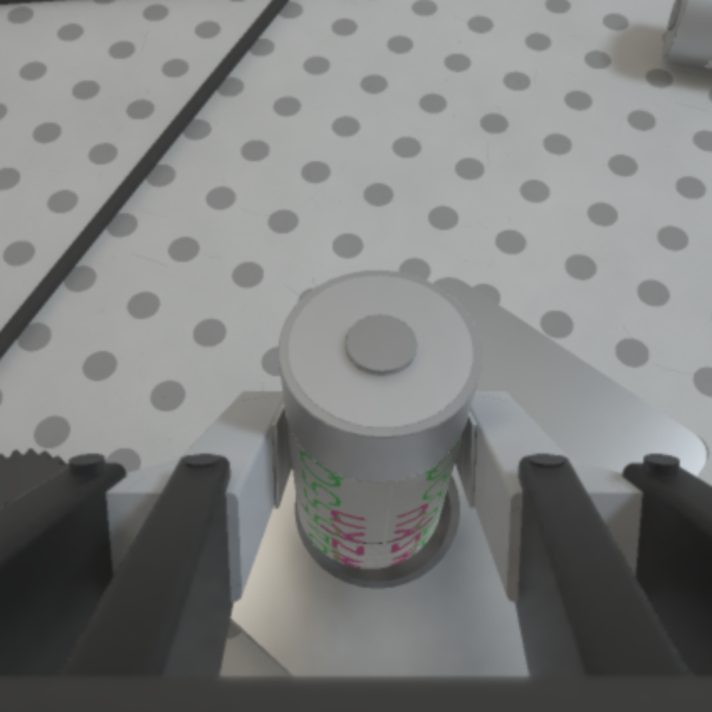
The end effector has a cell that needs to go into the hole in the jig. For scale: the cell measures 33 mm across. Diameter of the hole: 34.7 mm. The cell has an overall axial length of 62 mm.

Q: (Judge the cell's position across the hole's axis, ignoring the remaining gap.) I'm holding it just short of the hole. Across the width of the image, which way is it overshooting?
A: To the left.

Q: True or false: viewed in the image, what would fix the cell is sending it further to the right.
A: True

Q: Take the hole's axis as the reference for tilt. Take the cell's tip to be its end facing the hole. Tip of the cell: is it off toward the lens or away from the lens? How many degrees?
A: Toward the lens, 5°

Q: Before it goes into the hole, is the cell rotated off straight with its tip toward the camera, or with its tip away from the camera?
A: It's rotated with its tip toward the camera.

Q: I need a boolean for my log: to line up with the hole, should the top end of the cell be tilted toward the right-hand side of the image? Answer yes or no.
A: no

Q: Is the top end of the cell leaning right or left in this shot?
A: Right.
